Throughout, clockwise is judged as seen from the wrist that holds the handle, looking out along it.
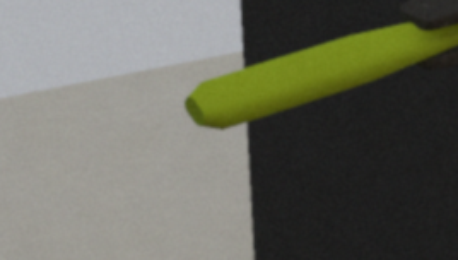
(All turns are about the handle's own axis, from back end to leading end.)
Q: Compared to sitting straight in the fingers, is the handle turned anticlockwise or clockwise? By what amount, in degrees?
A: anticlockwise, 30°
